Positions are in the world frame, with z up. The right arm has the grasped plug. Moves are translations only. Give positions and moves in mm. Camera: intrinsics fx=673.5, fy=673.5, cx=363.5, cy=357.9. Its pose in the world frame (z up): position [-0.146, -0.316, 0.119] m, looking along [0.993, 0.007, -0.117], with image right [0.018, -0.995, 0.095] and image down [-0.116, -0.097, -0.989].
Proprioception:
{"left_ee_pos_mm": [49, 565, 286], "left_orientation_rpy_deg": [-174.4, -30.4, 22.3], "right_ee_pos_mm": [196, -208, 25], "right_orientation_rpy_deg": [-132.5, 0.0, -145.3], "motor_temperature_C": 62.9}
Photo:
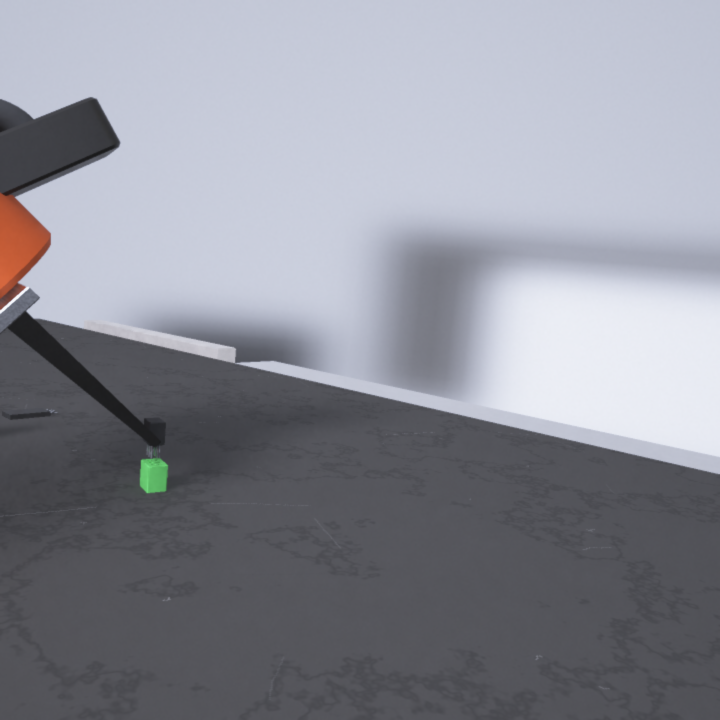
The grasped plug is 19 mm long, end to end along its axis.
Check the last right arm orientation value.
[-132.5, 0.0, -145.3]
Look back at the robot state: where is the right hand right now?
[196, -208, 25]
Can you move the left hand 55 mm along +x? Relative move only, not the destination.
[55, 0, 0]
